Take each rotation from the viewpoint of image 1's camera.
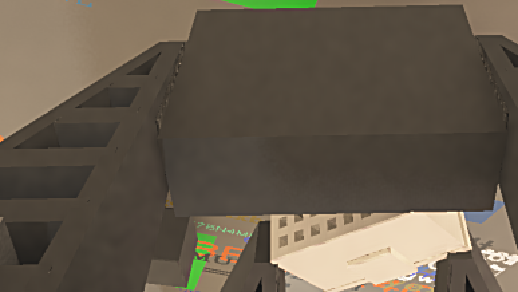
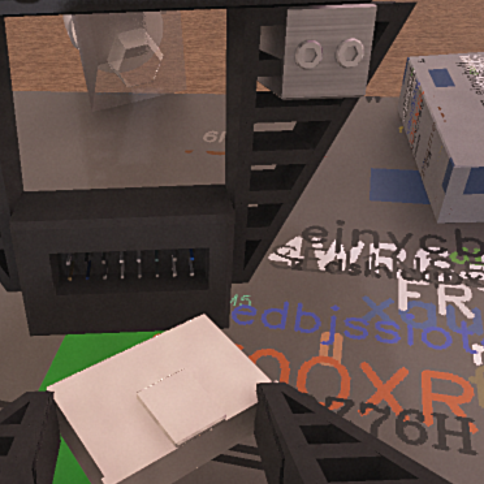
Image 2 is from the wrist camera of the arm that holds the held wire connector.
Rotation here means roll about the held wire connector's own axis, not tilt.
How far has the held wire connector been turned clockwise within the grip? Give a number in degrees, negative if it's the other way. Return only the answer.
-4
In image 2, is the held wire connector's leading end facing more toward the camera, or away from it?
Away
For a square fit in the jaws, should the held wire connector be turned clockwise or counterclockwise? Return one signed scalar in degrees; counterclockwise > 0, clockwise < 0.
-4
